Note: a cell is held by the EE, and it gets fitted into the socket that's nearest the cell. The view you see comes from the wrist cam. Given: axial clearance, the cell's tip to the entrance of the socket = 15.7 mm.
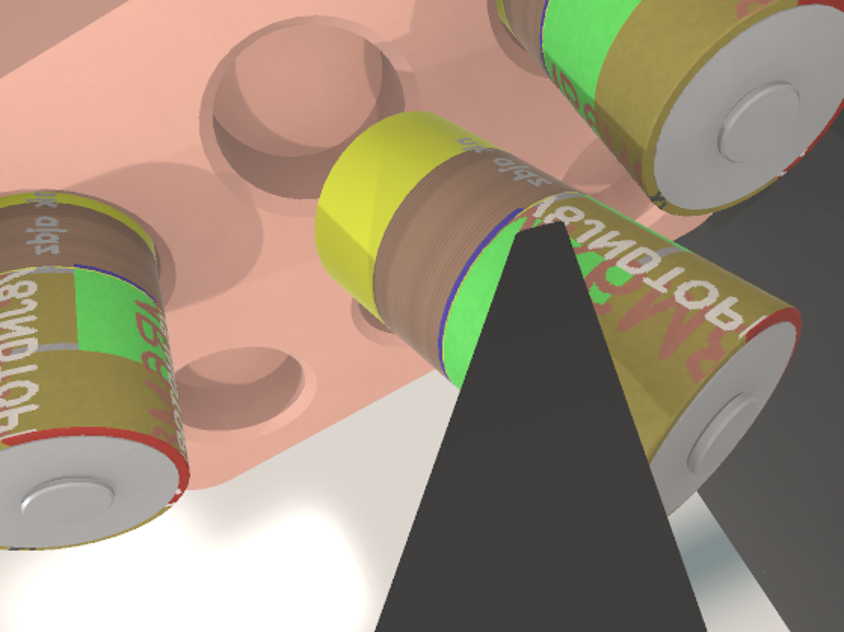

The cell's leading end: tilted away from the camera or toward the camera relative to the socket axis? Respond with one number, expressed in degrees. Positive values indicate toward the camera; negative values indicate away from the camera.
-3
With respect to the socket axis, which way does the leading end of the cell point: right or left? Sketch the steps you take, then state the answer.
Leading end at (398, 208)
50 mm back along its center line: (716, 430)
If it were straight, that would be at (563, 546)
The difference has a component of 187.6 px right
At about 10.67 px/mm, that's 187.6 / 10.67 = 17.6 mm
Its tail end leans asin(17.6 / 50) = 21° that way, so its leading end points left
Final answer: Left
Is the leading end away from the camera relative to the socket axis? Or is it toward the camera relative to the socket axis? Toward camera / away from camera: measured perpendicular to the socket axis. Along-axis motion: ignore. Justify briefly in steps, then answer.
Leading end at (398, 208), socket at (317, 128)
Gap along the axis ≈ 15.7 mm
Pushed straight in, it lands at (365, 140)
Its miss has a component of 30.4 px away from the camera
Scale that way ≈ 6.08 px/mm
Offset = 30.4 / 6.08 = 5.0 mm
Final answer: Away
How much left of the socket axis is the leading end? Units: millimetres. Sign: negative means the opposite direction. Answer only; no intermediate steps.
-5.6
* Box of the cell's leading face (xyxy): [313, 110, 471, 293]
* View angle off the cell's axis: 45 deg
